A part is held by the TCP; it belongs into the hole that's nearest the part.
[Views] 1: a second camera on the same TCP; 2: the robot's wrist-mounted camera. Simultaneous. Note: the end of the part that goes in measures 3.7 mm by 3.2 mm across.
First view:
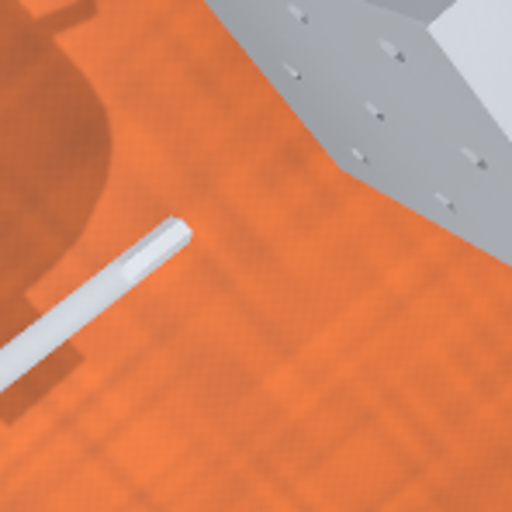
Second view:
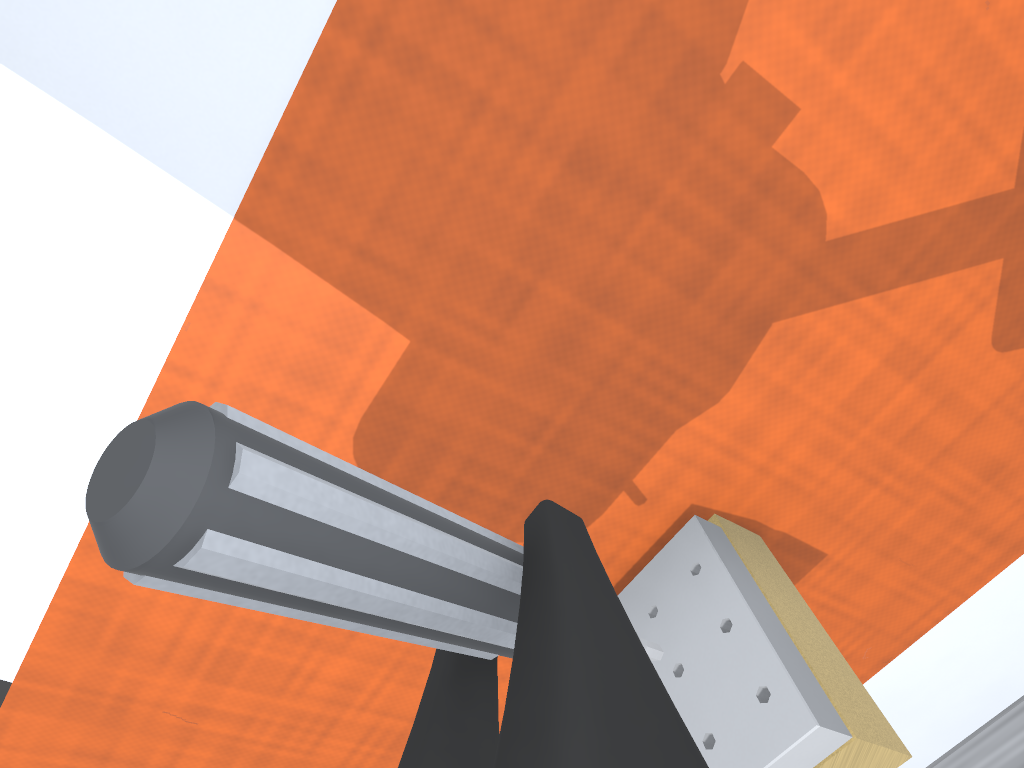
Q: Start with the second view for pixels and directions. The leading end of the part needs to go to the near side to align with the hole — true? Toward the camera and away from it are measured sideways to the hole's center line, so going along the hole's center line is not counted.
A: yes

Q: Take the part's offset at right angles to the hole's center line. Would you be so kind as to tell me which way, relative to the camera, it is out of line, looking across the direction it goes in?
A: Away from the camera

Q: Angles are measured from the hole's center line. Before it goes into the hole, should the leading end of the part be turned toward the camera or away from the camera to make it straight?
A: toward

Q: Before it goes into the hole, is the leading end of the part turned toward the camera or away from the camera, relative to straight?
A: away

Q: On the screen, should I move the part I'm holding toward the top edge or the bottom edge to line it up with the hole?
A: bottom
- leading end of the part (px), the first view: [181, 227]
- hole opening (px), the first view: [391, 50]
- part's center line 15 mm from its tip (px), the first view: [92, 298]
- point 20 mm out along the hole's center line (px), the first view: [257, 167]
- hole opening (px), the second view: [763, 694]
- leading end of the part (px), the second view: [656, 652]
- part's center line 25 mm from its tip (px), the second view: [607, 636]
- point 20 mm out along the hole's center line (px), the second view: [702, 673]
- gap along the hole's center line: 31 mm
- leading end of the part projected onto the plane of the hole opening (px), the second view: [751, 686]
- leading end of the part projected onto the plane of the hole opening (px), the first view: [381, 52]

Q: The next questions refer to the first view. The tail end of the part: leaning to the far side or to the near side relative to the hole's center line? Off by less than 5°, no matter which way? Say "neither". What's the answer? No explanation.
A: near side

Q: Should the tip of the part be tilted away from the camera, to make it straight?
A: No
